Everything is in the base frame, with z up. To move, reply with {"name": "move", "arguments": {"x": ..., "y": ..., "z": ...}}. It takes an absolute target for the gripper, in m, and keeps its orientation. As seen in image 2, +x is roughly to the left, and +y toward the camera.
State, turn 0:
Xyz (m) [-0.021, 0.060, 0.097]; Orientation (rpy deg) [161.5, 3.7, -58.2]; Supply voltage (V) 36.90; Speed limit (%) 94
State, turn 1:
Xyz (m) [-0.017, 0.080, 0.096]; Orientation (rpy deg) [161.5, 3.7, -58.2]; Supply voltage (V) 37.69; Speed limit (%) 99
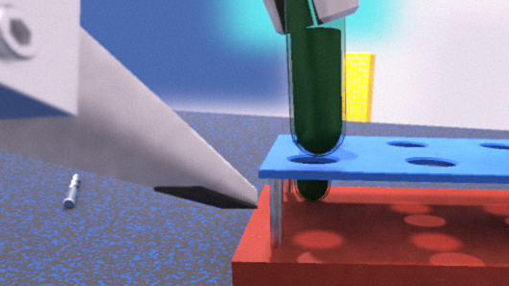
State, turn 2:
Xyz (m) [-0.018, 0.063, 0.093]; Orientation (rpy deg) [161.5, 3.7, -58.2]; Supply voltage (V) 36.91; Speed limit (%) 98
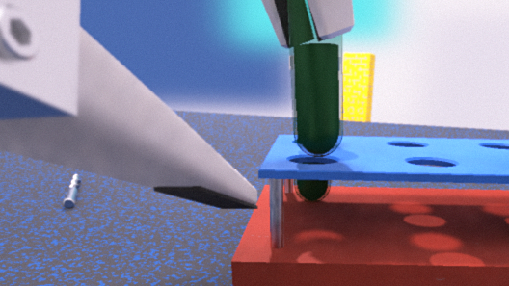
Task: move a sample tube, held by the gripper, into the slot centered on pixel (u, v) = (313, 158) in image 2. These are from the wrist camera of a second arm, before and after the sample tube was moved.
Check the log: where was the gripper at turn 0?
[-0.021, 0.060, 0.097]
